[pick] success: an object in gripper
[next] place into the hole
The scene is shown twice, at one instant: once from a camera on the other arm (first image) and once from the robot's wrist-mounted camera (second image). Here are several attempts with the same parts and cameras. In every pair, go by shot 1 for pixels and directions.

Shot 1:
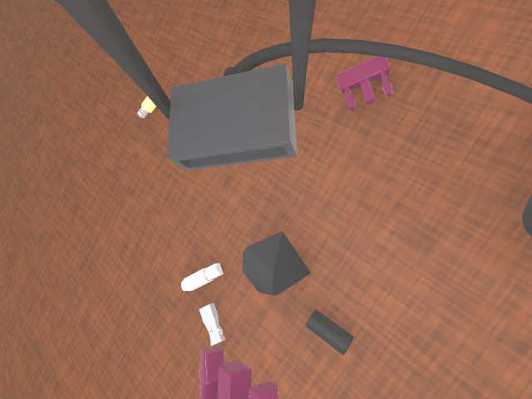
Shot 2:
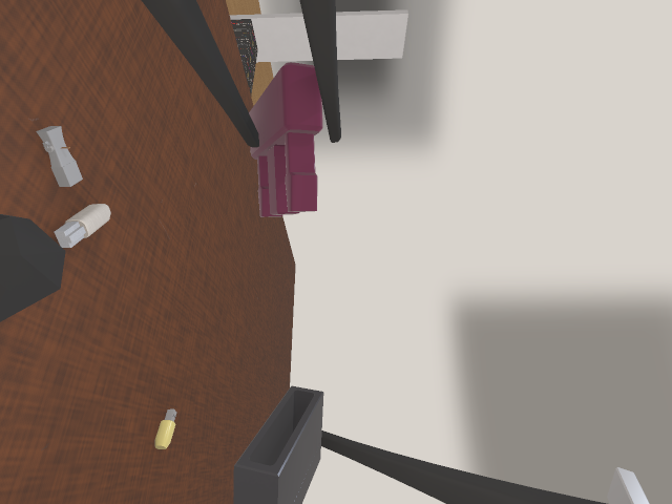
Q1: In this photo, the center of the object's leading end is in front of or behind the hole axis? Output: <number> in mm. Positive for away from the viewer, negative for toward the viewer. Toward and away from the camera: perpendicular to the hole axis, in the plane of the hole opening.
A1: 2.1

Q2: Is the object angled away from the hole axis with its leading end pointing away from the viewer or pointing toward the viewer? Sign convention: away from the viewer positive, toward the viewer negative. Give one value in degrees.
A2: -8

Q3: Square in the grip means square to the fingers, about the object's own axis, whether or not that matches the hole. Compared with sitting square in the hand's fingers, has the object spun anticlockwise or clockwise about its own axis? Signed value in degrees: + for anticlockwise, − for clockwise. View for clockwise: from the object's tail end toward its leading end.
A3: 30

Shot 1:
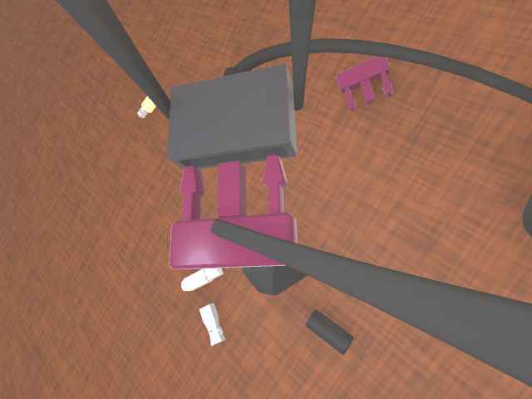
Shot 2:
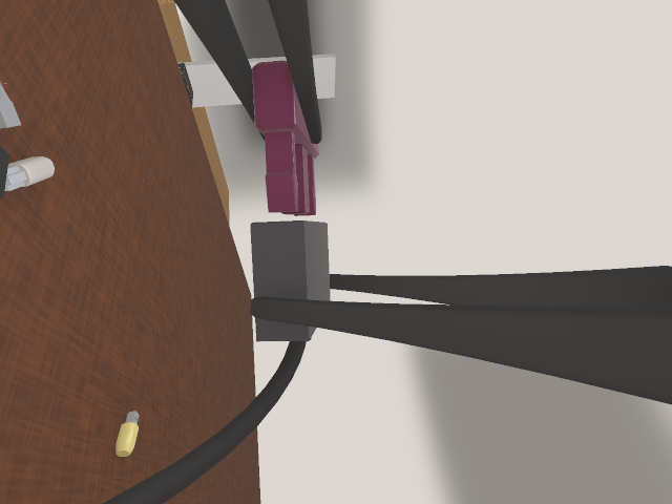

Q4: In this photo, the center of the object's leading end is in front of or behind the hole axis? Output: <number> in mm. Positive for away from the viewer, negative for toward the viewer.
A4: 0.0

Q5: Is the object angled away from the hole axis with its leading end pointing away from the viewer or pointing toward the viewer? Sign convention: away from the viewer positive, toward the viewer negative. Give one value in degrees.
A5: 0

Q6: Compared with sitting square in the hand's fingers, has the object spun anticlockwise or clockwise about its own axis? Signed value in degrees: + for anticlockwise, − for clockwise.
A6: 0
